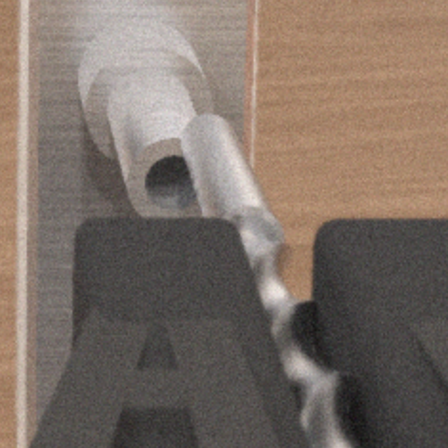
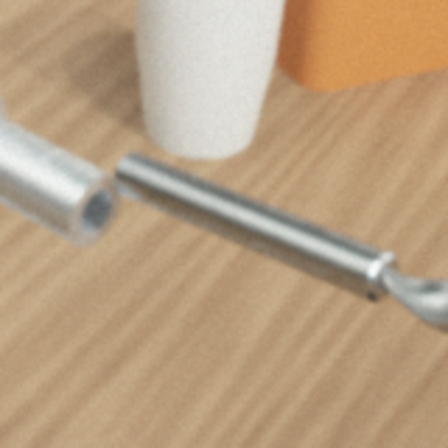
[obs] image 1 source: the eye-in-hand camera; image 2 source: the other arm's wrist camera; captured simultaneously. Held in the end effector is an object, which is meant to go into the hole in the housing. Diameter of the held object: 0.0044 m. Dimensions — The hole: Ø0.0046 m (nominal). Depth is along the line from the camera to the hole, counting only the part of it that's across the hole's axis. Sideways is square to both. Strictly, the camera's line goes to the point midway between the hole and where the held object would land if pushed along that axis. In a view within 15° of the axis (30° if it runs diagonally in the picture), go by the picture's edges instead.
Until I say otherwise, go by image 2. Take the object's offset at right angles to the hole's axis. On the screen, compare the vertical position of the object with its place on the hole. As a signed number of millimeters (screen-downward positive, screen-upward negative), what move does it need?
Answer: +4.6 mm
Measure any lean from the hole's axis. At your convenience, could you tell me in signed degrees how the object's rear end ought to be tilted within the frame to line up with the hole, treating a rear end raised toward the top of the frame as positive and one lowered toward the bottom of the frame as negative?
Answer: -4°
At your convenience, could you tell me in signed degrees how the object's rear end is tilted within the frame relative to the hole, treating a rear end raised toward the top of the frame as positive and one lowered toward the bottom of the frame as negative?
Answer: +4°
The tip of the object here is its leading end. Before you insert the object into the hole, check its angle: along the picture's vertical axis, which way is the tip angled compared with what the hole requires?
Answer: Down
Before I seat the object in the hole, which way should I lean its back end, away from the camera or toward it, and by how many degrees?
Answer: Away from the camera, by 8 degrees.
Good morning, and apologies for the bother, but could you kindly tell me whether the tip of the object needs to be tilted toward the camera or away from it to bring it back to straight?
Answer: Toward
